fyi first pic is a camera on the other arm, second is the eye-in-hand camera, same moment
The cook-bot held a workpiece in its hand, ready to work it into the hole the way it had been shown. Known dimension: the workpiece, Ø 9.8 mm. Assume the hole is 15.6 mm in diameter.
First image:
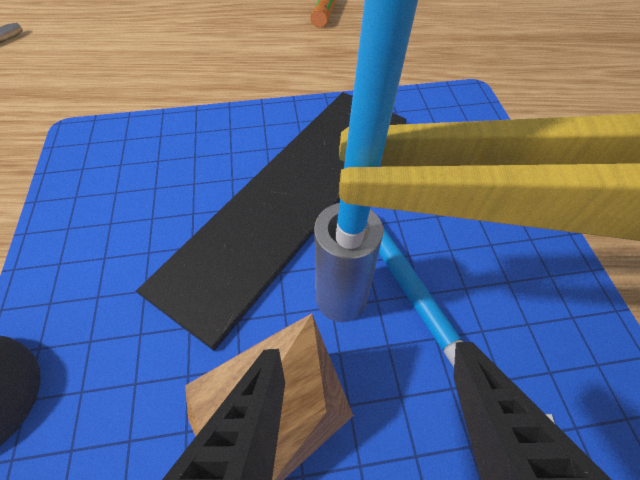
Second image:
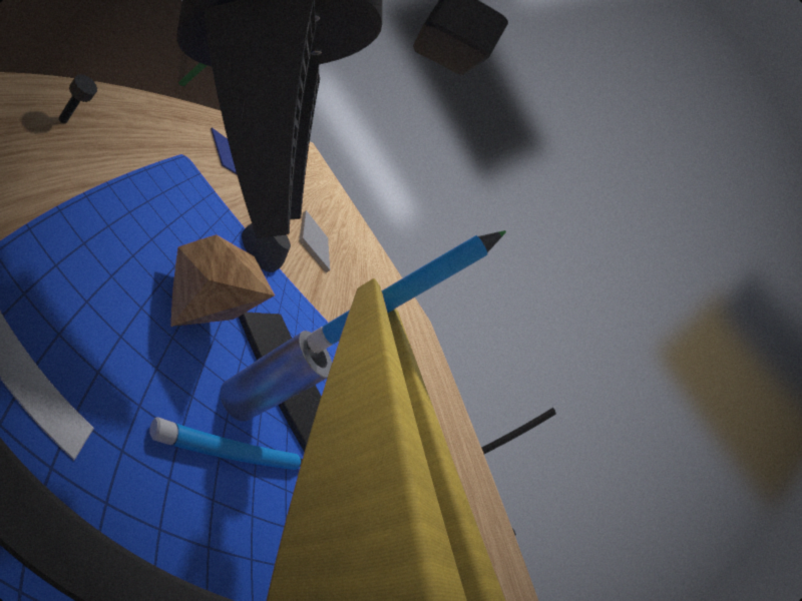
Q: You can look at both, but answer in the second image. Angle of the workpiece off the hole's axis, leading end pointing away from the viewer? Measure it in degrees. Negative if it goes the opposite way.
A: 2

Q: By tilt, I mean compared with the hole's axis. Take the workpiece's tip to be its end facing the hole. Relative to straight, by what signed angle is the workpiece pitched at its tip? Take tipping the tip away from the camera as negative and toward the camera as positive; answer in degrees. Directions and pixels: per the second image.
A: -2°

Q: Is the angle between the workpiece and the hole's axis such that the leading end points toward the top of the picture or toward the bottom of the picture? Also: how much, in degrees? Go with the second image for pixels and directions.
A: 0°

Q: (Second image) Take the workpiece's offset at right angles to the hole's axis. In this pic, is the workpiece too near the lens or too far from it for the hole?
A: Too near

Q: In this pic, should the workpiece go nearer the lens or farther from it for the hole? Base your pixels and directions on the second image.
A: Farther

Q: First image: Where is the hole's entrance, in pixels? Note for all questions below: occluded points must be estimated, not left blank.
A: (348, 228)

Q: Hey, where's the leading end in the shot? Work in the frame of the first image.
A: (349, 238)

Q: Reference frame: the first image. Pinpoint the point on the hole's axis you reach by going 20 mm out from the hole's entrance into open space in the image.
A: (352, 193)

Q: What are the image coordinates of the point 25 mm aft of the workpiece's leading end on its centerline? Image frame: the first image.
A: (357, 193)

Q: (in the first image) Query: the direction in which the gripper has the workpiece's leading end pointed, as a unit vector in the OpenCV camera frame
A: [-0.03, 0.54, 0.84]

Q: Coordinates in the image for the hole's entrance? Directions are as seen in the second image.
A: (317, 353)

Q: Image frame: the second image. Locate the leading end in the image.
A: (312, 344)

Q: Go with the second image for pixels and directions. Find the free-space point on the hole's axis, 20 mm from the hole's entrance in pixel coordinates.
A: (350, 333)

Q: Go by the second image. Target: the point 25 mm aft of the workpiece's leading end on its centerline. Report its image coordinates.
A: (355, 319)

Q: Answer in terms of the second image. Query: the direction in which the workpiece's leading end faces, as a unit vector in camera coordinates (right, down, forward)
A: [-0.85, 0.50, 0.16]

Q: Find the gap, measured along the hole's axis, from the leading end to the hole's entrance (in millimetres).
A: 1.2

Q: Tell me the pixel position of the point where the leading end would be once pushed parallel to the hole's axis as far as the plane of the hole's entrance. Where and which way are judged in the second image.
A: (310, 345)

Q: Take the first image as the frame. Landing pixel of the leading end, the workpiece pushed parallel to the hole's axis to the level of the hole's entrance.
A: (349, 240)

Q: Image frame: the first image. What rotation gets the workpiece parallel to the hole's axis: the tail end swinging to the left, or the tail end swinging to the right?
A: Left

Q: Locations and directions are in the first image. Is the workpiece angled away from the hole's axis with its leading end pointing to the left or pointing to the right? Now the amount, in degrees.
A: 2° left
